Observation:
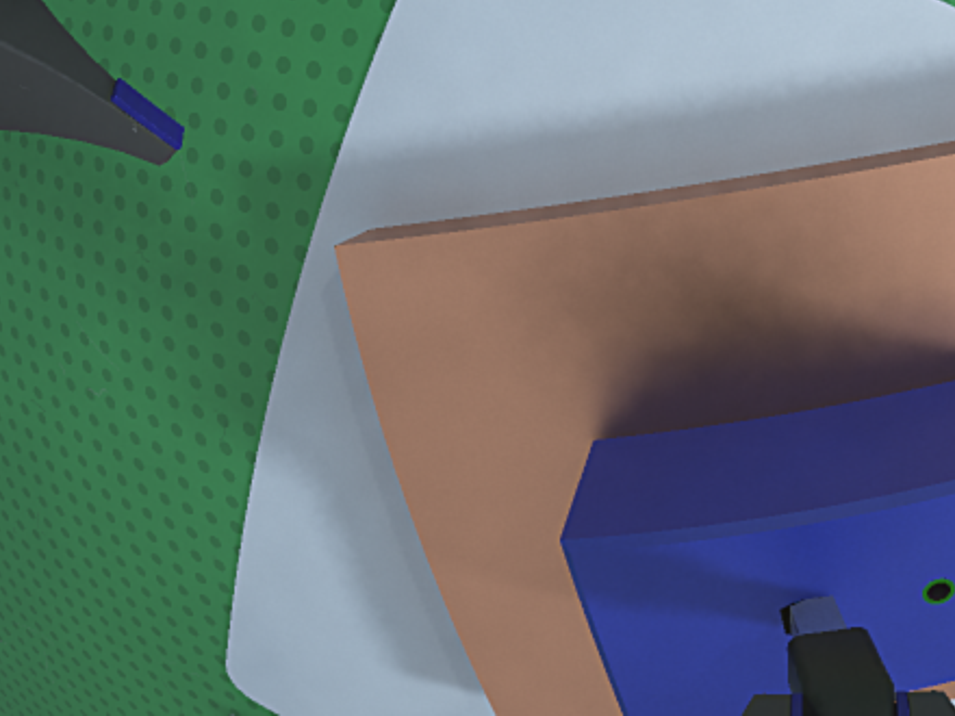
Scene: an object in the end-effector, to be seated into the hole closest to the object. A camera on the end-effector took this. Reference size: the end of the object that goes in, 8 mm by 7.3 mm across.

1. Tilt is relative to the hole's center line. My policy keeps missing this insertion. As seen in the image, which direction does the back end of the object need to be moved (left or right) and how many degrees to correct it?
Left, 6 degrees
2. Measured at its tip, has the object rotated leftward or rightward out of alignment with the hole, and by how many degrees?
Leftward, 6°
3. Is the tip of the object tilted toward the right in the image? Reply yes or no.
no
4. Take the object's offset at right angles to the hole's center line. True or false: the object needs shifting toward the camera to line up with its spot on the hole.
False
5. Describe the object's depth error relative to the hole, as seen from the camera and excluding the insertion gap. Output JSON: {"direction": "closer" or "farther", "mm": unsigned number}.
{"direction": "closer", "mm": 1.1}
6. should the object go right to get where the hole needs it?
no
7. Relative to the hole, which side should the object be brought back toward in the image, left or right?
Left
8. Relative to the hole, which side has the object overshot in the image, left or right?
Right
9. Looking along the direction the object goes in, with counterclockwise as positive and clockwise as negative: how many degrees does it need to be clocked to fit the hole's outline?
8°
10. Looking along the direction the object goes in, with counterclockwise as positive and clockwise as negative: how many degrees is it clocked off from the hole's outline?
-8°
